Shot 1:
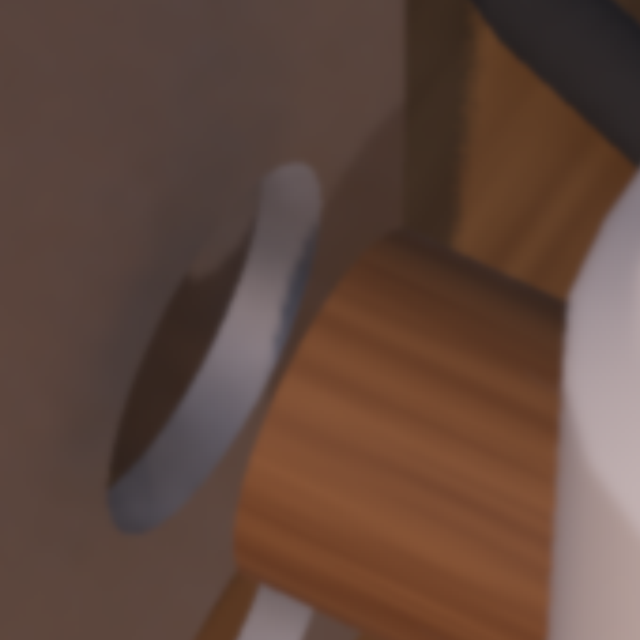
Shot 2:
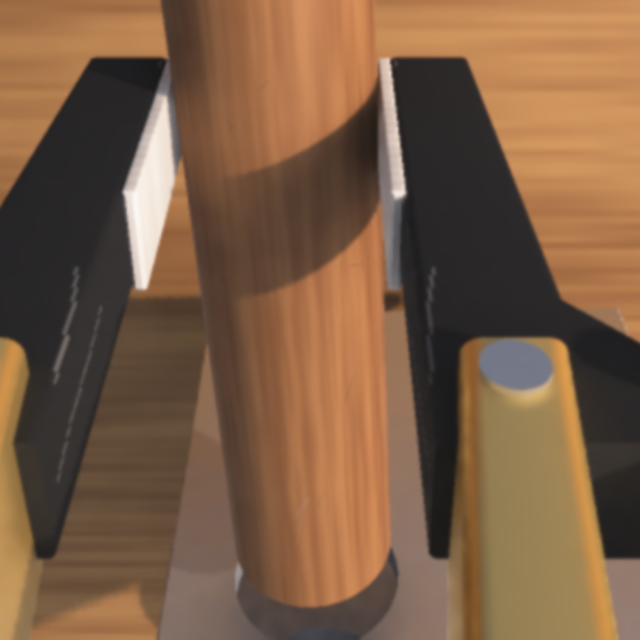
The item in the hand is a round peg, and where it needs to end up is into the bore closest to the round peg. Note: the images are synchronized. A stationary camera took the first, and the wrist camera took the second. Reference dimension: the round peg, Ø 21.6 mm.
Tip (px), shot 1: [328, 404]

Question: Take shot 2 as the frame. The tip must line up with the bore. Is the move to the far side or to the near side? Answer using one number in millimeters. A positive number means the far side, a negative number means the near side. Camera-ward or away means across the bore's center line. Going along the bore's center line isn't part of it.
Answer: -0.2
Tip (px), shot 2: [313, 537]
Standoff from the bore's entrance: 7.3 mm

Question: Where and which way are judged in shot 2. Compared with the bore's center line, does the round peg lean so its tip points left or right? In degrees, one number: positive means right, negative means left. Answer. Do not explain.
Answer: +1
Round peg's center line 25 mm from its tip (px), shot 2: [302, 402]
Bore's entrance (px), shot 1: [216, 351]
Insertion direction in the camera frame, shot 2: [0.02, 0.88, 0.47]
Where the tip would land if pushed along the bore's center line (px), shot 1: [218, 349]
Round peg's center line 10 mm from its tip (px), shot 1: [484, 478]

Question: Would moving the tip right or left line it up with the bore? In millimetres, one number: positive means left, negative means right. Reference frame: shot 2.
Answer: -0.3
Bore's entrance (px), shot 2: [316, 573]
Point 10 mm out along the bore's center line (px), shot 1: [367, 426]
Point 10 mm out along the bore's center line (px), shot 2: [314, 525]
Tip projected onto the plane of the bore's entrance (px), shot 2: [314, 572]
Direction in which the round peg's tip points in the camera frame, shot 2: [0.05, 0.88, 0.47]
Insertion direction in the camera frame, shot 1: [-0.85, -0.46, 0.27]
